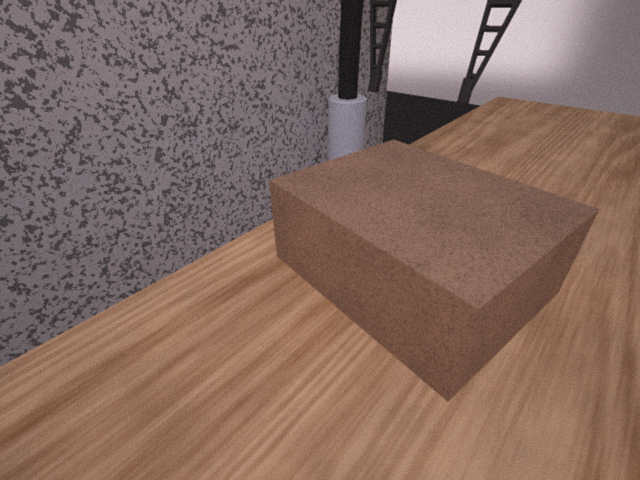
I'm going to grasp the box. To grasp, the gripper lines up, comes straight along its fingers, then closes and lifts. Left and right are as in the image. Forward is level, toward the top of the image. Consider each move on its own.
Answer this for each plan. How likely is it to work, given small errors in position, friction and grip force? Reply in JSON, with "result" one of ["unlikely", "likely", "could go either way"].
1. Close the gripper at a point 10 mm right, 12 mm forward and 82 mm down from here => {"result": "unlikely"}
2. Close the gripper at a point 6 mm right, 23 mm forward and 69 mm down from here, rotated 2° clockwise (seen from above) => {"result": "unlikely"}
